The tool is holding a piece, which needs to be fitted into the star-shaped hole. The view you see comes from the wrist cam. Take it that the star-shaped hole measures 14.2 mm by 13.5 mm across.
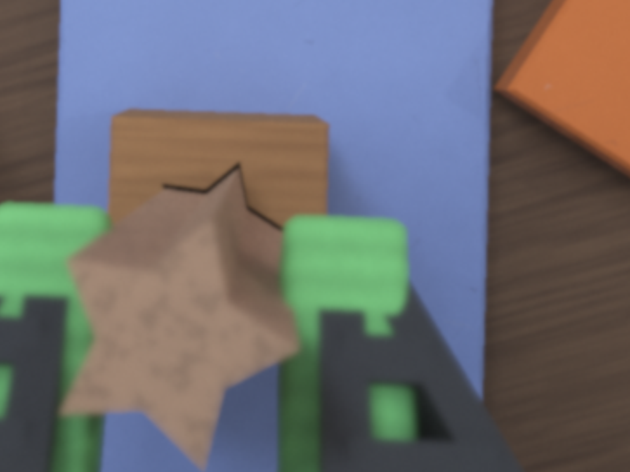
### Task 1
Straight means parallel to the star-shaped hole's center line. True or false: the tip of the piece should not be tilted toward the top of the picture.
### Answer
False
